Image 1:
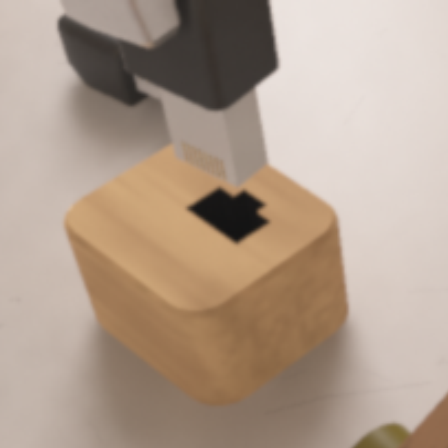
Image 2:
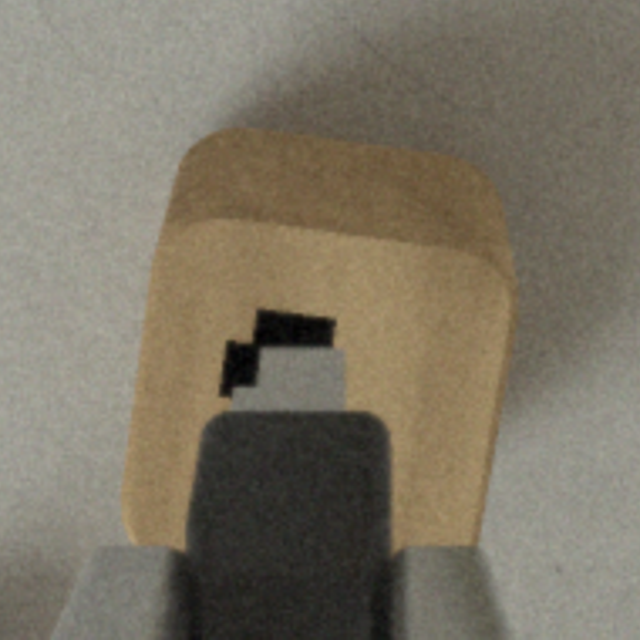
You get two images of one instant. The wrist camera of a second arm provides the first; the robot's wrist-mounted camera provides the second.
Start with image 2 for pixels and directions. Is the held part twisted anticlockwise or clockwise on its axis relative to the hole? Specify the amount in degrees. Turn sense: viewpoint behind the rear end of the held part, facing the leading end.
anticlockwise, 8°

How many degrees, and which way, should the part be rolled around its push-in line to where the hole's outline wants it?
8° clockwise.

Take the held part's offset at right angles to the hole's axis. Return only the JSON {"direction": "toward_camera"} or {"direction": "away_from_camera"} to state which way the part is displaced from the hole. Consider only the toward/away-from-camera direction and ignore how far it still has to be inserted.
{"direction": "toward_camera"}
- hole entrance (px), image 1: (227, 215)
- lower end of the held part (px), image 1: (222, 161)
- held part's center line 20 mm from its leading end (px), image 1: (196, 35)
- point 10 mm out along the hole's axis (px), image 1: (216, 161)
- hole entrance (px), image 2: (287, 377)
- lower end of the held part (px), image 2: (304, 415)
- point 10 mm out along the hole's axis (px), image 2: (281, 436)
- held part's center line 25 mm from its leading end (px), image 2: (290, 603)
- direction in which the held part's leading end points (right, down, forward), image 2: [0.00, -0.20, 0.98]
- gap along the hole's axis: 12.8 mm
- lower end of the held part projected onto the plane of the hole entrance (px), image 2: (309, 340)
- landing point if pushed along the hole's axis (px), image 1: (236, 230)

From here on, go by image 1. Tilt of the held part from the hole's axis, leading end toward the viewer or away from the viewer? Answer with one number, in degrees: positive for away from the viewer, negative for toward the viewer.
0

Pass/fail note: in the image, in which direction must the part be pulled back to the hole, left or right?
Left

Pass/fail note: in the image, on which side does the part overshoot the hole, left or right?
Right
